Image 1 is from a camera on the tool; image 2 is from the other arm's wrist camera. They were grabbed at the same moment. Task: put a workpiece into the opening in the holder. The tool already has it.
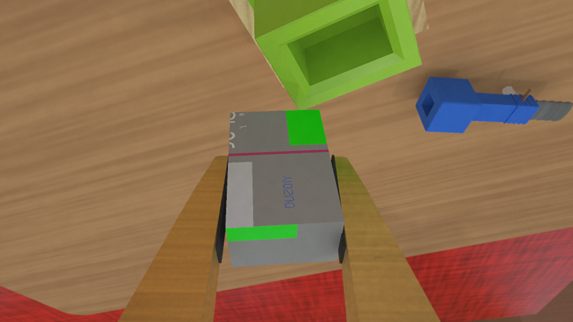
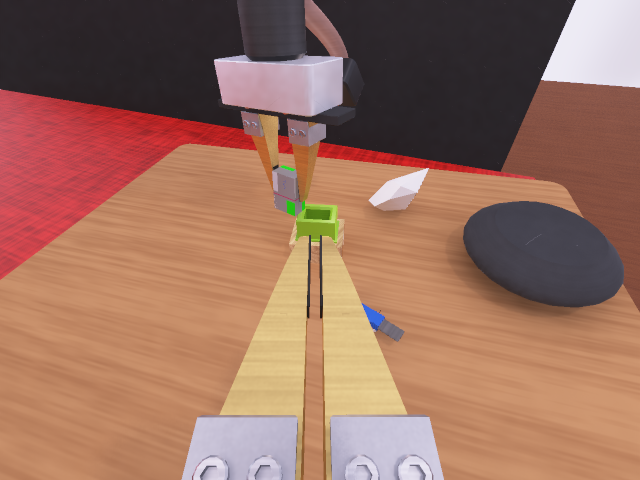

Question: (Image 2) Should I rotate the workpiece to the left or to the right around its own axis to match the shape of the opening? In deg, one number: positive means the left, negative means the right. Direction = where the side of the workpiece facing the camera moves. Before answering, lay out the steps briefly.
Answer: Across its leading end, its midline runs from (279, 204) to (300, 212)
Matched to the opening, that would run from (277, 207) to (302, 209)
So it's rolled about 26° to the left
Answer: -26
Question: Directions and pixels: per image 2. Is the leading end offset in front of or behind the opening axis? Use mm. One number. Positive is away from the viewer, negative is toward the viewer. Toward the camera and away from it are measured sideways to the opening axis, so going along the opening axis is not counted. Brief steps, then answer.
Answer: Image 2: leading end at (289, 208), opening at (317, 212)
Image 1: leading end at (275, 132), opening at (342, 53)
Let g be the gap along the axis, d the offset away from image 2's camera, and s the offset to the right in image 2
s ≈ -24.6 mm
In image 2 it looks 4.8 mm out along the axis: 0.79 g + 0.61 d + 0.03 s = 4.8
In image 1 it looks 14.6 mm out along the axis: 0.6 g - 0.76 d - 0.26 s = 14.6
Solving: g = 9.5 mm, d = -3.3 mm
Answer: -3.3
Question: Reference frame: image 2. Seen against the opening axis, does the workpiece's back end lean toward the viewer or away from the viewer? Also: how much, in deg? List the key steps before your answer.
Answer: If it were straight, the workpiece would be seen about 53° from end-on
It's seen about 57° from end-on
Its back end leans 57 - 53 = 4° away from the viewer, so its leading end points toward the viewer
Answer: Away, 4°
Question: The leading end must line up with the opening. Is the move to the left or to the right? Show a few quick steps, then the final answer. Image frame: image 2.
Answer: Leading end at (289, 208), opening at (317, 212)
Gap along the axis ≈ 9.7 mm
Pushed straight in, it lands at (290, 217)
Its miss has a component of 26.8 px to the left
Scale that way ≈ 1.09 px/mm
Offset = 26.8 / 1.09 = 24.6 mm
Answer: Right
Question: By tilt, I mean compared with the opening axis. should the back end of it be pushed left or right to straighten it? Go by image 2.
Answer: left
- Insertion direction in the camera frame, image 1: [-0.06, -0.77, 0.63]
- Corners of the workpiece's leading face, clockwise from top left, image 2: (274, 207), (284, 201), (304, 209), (295, 216)
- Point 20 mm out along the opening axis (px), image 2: (316, 194)
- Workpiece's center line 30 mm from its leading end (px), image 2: (288, 177)
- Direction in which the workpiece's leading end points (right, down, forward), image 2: [-0.04, 0.78, 0.63]
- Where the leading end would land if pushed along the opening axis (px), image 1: (273, 107)
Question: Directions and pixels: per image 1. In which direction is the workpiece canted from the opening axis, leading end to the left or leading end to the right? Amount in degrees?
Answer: Left, 2°
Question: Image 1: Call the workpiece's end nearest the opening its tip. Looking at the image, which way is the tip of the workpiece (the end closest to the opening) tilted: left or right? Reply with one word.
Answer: left
